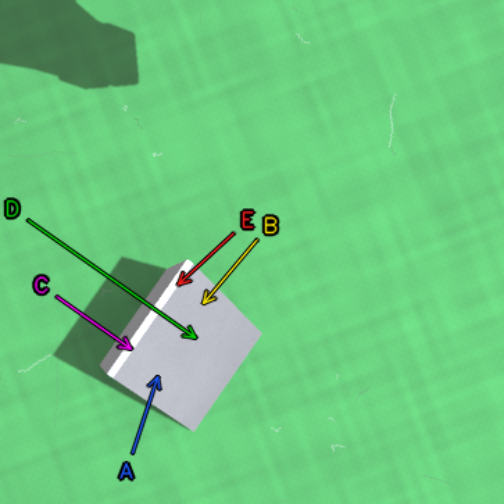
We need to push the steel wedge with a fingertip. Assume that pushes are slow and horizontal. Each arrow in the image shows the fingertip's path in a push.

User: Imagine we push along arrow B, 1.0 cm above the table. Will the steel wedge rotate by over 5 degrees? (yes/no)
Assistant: no
